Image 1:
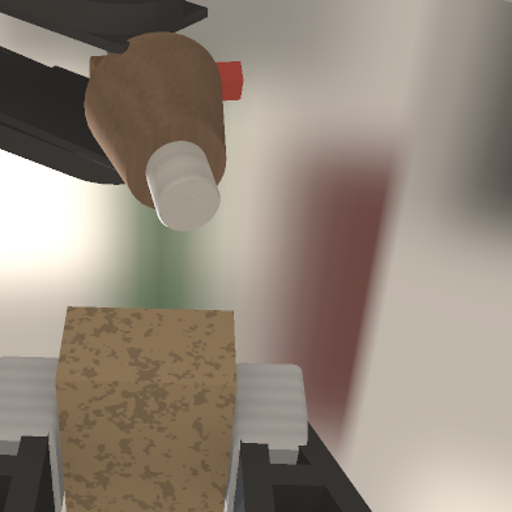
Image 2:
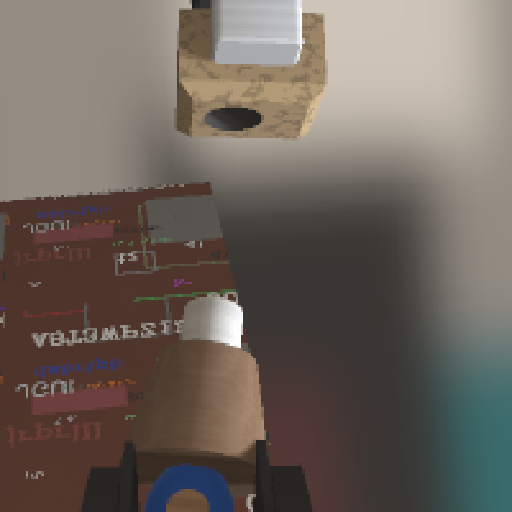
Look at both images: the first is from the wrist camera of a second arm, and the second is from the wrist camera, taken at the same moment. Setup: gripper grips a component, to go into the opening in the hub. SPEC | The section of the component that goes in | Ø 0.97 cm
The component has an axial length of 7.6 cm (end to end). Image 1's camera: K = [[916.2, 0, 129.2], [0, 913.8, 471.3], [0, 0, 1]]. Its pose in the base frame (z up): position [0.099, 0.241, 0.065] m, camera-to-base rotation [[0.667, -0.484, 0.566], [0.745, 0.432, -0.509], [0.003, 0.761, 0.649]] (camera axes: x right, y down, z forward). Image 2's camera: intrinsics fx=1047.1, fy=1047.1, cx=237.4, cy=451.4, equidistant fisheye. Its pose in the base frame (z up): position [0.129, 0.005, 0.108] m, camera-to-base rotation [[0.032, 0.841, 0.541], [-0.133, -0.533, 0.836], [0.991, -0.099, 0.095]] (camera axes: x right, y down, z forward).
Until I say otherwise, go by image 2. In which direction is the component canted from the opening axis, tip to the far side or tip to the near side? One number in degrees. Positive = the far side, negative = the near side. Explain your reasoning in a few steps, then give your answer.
If it were straight, the component would be seen about 76° from end-on
It's seen about 63° from end-on
Its back end leans 76 - 63 = 13° to the near side, so its tip points to the far side
So: 13
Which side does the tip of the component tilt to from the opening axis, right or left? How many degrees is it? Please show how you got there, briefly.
Tip at (214, 310)
30 mm back along its center line: (193, 483)
If it were straight, that would be at (215, 492)
The difference has a component of 21.4 px left
At about 6.38 px/mm, that's 21.4 / 6.38 = 3.4 mm
Its back end leans asin(3.4 / 30) = 7° that way, so its tip points right
So: 7° right
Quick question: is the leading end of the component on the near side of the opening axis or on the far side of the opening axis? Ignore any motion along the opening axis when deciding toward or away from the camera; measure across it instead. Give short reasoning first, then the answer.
Image 2: tip at (214, 310), opening at (233, 118)
Image 1: tip at (189, 206), opening at (145, 356)
Let g be the gap along the axis, d the offset away from image 2's camera, and s the offset to the right in image 2
s ≈ -3.4 mm
In image 2 it looks 31.2 mm out along the axis: 0.91 g + 0.42 d = 31.2
In image 1 it looks 5.0 mm across the axis (right is positive): 1.0 d - 0.03 s = 5.0
Solving: g = 32.0 mm, d = 4.9 mm
So: Far side
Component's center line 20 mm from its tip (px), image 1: (163, 129)
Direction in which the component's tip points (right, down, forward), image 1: [0.17, 0.79, -0.59]
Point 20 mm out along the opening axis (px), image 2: (234, 230)
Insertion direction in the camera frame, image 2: [-0.01, -0.99, 0.11]
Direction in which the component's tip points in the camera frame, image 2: [0.10, -0.94, 0.34]
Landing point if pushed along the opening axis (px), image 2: (213, 130)
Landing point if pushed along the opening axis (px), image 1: (187, 339)
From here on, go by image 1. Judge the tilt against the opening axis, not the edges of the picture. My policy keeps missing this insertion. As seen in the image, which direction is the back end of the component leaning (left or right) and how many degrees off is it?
Left, 13 degrees
